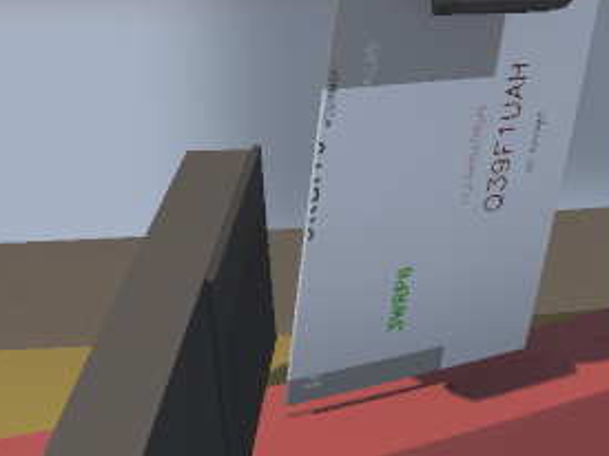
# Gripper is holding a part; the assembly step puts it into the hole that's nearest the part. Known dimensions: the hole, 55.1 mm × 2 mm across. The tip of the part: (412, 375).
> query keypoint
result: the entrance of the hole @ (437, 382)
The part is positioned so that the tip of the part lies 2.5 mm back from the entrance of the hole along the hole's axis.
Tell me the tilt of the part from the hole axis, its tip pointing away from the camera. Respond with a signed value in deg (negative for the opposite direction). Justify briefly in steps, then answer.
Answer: If it were straight, the part would be seen about 73° from end-on
It's seen about 57° from end-on
Its top leans 73 - 57 = 16° towards the camera, so its tip points away from the camera
Answer: 16
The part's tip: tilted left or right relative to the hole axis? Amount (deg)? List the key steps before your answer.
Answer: Tip at (412, 375)
50 mm back along its center line: (455, 129)
If it were straight, that would be at (402, 109)
The difference has a component of 51.7 px right
At about 5.72 px/mm, that's 51.7 / 5.72 = 9.0 mm
Its top leans asin(9.0 / 50) = 10° that way, so its tip points left
Answer: Left, 10°
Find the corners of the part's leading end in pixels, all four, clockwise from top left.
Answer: (290, 402), (516, 347), (519, 349), (293, 405)
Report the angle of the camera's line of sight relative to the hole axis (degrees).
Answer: 72°
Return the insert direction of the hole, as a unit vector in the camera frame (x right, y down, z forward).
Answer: [0.03, 1.00, 0.07]
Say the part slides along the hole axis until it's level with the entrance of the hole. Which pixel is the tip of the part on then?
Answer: (412, 388)
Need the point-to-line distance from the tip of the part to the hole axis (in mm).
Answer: 5.6 mm
